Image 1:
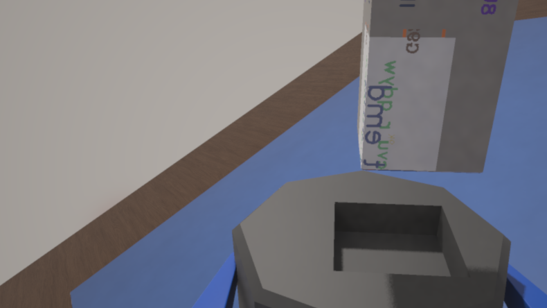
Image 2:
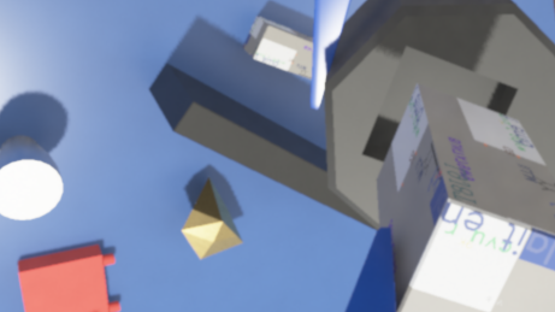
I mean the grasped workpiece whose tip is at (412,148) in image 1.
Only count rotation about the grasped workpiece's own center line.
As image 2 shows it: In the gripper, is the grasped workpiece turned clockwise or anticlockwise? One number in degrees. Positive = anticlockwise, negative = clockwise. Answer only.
-22

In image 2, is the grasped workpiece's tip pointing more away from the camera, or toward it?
Away

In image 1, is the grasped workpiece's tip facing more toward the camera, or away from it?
Away

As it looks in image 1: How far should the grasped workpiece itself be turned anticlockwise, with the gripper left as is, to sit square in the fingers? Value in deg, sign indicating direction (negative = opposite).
22
